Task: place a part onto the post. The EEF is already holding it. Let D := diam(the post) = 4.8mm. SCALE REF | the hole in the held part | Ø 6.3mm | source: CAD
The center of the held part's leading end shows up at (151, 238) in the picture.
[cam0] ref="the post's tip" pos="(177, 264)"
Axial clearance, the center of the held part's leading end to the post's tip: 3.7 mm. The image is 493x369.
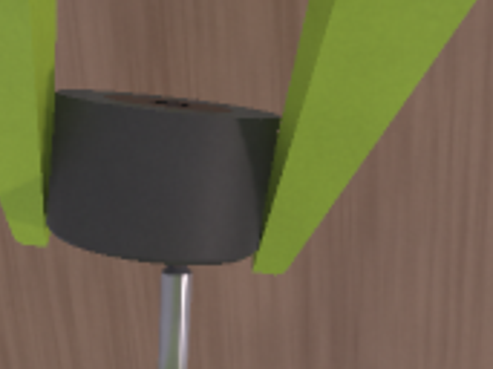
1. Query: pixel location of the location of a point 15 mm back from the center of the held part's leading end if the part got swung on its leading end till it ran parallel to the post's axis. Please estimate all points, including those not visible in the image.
(154, 133)
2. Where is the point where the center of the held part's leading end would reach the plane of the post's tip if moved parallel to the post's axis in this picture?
(150, 262)
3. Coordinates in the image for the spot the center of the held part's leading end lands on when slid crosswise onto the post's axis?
(178, 239)
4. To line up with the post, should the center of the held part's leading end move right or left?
Right
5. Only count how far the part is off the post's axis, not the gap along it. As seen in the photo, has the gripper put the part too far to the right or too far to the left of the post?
It has put it too far to the left.
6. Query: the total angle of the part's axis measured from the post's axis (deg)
5°
